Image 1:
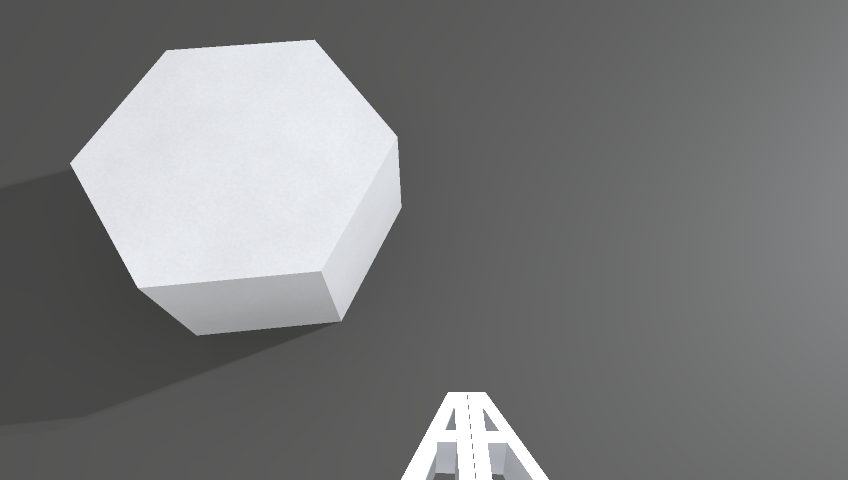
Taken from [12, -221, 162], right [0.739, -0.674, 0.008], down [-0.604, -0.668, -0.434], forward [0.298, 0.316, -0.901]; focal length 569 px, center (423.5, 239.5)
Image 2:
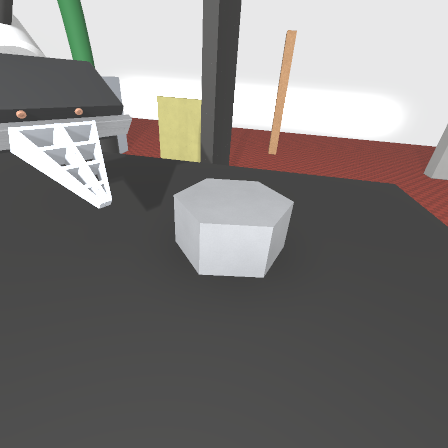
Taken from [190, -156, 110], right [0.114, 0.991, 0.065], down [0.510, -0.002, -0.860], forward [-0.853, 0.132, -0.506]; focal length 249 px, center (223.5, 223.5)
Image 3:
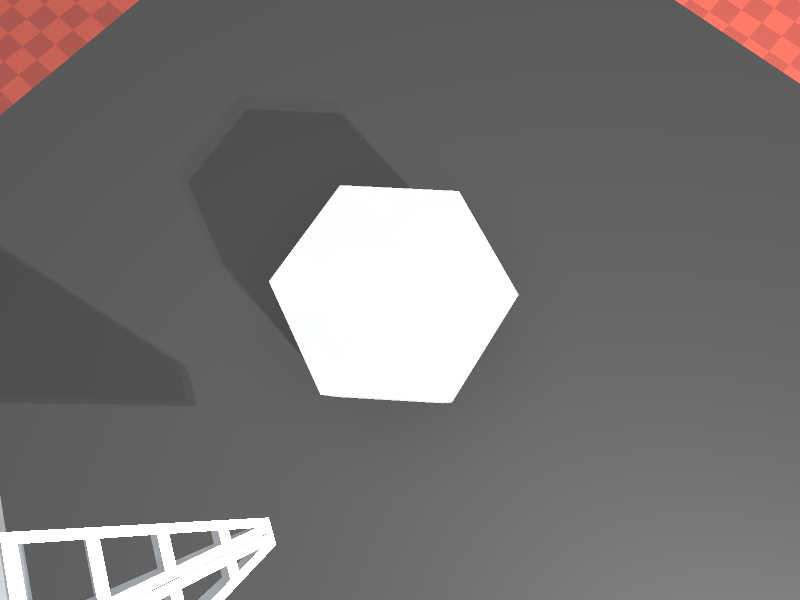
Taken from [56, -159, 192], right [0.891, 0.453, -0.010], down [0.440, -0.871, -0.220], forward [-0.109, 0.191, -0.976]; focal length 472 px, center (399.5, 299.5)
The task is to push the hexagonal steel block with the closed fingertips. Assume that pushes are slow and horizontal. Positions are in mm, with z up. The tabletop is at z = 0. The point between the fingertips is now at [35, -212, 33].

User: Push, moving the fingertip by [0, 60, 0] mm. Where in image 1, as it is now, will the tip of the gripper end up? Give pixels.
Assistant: [300, 223]

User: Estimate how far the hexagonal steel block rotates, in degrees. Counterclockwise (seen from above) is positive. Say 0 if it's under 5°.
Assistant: 0
